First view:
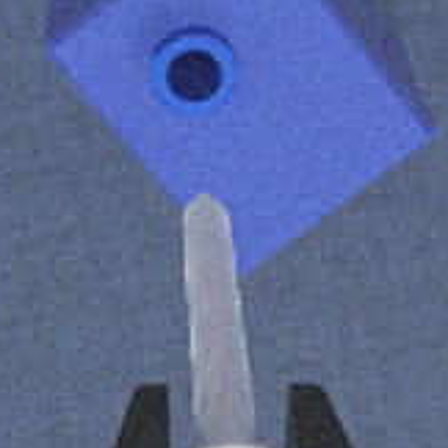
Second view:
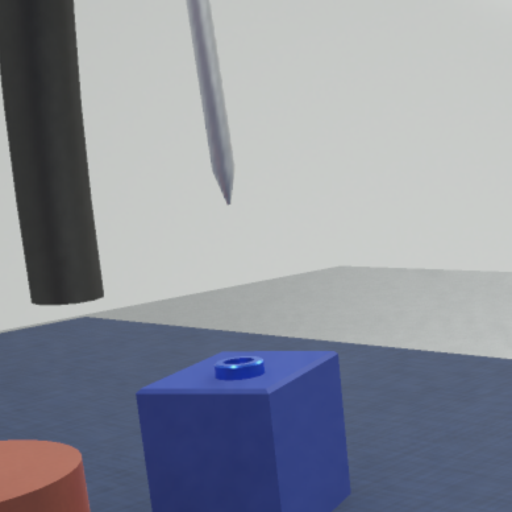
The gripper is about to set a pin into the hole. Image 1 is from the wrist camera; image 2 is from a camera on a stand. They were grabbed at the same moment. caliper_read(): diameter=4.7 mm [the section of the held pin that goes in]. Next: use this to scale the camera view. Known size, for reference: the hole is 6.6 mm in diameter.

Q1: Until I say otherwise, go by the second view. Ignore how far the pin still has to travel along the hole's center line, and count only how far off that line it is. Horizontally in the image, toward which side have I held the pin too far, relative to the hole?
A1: The right.

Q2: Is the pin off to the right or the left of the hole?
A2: It's off to the right.

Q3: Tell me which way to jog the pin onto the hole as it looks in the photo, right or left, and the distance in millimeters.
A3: Left, 1.6 millimeters

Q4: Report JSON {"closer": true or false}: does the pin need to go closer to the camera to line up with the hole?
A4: {"closer": true}

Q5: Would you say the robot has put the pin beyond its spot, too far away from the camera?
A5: Yes

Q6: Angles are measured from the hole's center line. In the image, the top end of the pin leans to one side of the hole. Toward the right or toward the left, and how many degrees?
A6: Toward the left, 2°

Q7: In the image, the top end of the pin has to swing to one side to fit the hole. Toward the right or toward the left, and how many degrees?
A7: Toward the right, 2°

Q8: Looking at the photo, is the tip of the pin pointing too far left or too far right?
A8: It's pointing too far right.
